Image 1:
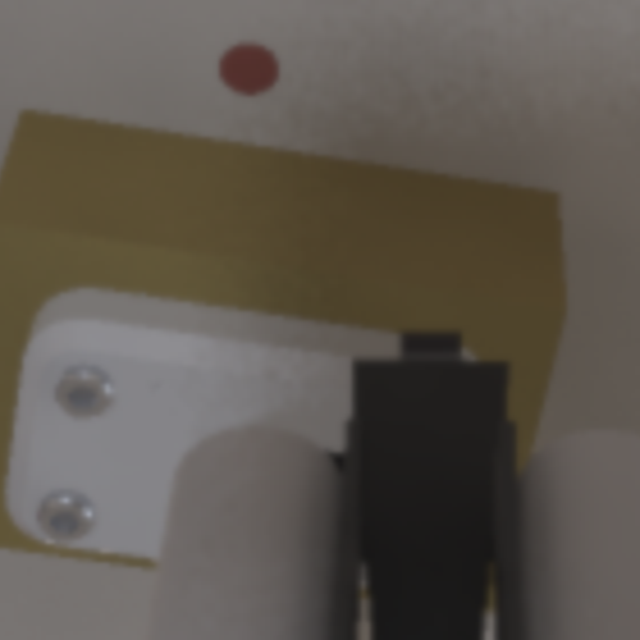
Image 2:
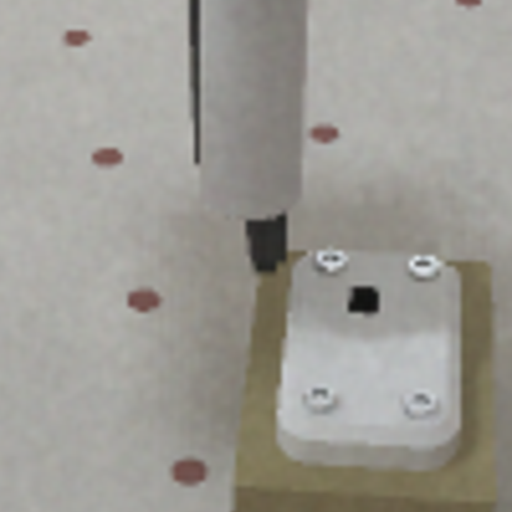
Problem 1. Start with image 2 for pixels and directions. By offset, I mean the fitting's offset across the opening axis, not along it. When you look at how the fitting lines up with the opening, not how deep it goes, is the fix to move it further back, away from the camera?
No
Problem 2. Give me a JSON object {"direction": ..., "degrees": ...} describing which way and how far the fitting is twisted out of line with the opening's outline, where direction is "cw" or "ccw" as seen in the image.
{"direction": "ccw", "degrees": 9}
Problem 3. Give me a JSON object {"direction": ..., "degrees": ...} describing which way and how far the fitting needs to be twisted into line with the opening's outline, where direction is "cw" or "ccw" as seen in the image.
{"direction": "cw", "degrees": 9}
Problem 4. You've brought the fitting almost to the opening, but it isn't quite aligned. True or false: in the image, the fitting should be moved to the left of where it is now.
False
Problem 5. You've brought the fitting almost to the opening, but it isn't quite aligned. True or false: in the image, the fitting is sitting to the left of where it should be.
True
